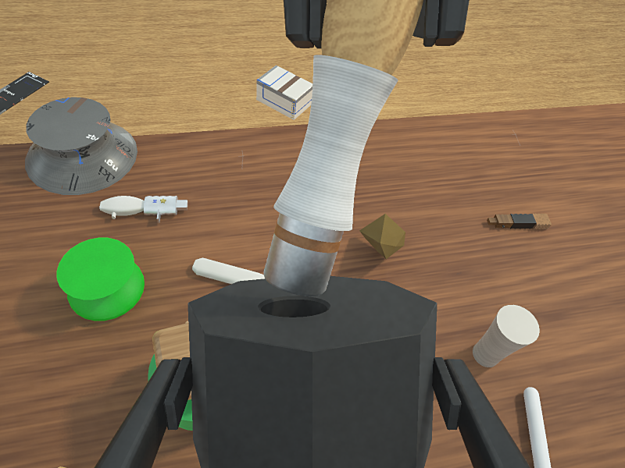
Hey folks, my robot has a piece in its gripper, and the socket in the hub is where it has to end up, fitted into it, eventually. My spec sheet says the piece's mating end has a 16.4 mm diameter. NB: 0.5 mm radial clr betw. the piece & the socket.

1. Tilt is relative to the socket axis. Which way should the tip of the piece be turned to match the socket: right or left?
Right

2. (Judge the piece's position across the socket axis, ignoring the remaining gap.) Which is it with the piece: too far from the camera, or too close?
Too close to the camera, 3.0 mm.

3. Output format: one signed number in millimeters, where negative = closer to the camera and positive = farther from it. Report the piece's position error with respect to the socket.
-3.0

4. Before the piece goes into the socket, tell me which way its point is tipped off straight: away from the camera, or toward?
Away

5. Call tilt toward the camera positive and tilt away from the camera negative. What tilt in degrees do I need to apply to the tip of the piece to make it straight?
+5.8°
